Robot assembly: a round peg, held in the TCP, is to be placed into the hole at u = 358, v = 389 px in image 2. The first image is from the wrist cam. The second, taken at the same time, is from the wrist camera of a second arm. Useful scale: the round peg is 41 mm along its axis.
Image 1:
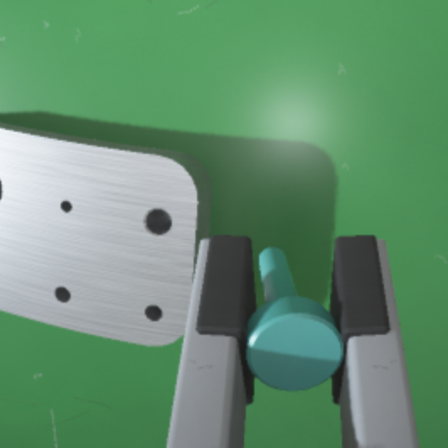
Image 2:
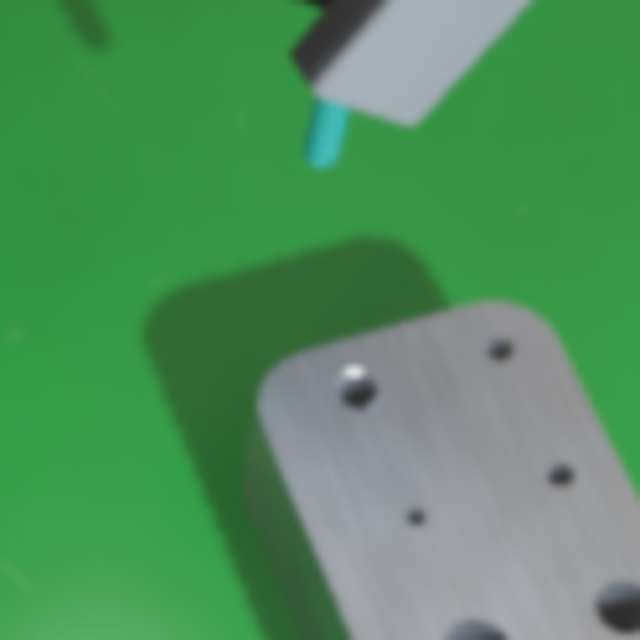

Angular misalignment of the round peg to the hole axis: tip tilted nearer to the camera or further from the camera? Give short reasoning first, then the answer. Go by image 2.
Tip at (318, 156)
10 mm back along its center line: (331, 102)
If it were straight, that would be at (329, 109)
The difference has a component of 8.0 px further from the camera
At about 5.4 px/mm, that's 8.0 / 5.4 = 1.5 mm
Its tail end leans asin(1.5 / 10) = 9° that way, so its tip points nearer to the camera
Final answer: nearer

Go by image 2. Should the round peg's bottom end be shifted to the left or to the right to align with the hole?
right

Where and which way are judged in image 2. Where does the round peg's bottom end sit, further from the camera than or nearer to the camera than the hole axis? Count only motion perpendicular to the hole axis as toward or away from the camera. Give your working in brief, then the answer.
Image 2: tip at (318, 156), hole at (358, 389)
Image 1: tip at (272, 258), hole at (158, 222)
Let g be the gap along the axis, d the offset away from image 2's camera, and s the offset to the right in image 2
s ≈ -14.9 mm
In image 2 it looks 31.6 mm out along the axis: 0.58 g + 0.81 d + 0.03 s = 31.6
In image 1 it looks 19.6 mm across the axis (down is positive): 0.96 d + 0.26 s = 19.6
Solving: g = 21.1 mm, d = 24.5 mm
Final answer: further

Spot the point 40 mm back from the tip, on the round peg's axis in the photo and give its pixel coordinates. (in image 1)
(294, 350)

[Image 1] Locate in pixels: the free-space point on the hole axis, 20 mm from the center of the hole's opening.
(136, 237)

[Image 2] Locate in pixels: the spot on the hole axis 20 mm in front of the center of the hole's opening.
(381, 311)

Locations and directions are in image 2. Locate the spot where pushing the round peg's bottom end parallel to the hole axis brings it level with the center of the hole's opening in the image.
(299, 247)

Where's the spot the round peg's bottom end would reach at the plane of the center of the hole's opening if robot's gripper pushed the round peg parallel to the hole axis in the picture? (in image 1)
(275, 237)
